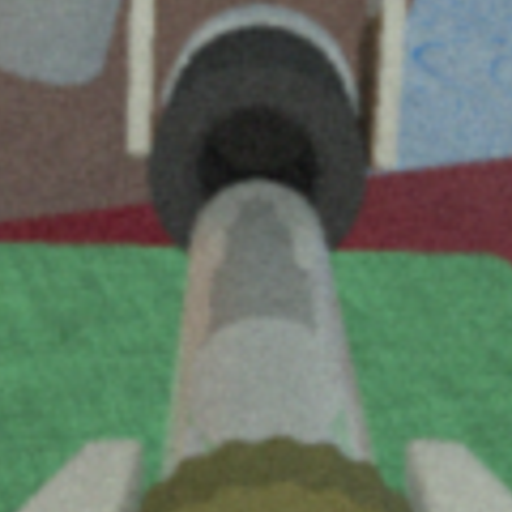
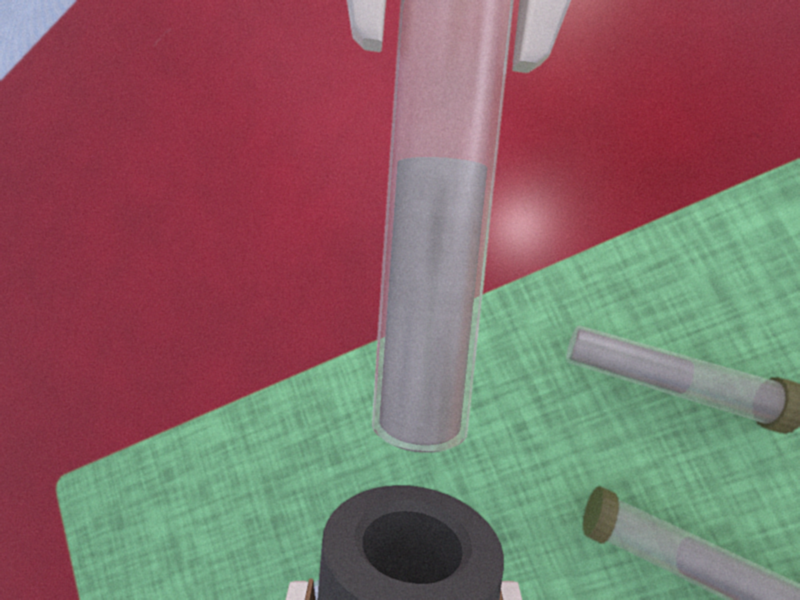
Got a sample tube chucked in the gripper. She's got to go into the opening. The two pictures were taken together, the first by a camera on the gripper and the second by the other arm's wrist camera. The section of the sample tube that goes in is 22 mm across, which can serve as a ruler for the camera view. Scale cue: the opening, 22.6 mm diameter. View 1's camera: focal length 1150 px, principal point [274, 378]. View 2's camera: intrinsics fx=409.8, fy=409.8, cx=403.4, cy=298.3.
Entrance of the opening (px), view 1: [257, 177]
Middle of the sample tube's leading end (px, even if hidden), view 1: [258, 245]
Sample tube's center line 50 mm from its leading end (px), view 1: [263, 361]
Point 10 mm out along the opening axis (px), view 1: [256, 192]
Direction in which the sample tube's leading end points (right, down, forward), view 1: [-0.03, -0.40, 0.92]
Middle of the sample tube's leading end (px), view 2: [419, 430]
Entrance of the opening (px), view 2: [413, 536]
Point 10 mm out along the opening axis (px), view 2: [417, 494]
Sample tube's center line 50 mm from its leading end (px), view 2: [438, 209]
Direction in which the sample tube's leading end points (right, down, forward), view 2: [-0.08, 0.99, 0.15]
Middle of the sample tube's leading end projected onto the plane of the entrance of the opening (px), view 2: [409, 520]
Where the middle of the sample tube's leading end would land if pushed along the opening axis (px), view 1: [259, 206]
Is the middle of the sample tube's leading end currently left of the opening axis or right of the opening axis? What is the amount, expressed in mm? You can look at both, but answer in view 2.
Left, 1 mm
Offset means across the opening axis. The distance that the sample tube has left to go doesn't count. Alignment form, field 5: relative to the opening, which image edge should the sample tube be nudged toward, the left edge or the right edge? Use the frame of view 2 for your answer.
Right edge
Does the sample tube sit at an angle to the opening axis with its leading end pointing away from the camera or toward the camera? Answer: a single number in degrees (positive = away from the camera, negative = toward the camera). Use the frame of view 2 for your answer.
1.8
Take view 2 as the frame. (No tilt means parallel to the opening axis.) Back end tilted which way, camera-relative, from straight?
Toward the camera.
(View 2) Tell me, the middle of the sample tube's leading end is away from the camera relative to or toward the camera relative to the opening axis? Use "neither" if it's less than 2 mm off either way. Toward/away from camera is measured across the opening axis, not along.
Away
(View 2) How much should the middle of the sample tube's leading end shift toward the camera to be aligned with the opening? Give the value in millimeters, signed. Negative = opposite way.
5
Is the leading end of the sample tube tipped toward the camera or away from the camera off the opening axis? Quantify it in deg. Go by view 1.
Away, 1.6°
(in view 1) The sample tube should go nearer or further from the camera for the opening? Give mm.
Nearer, 5 mm.
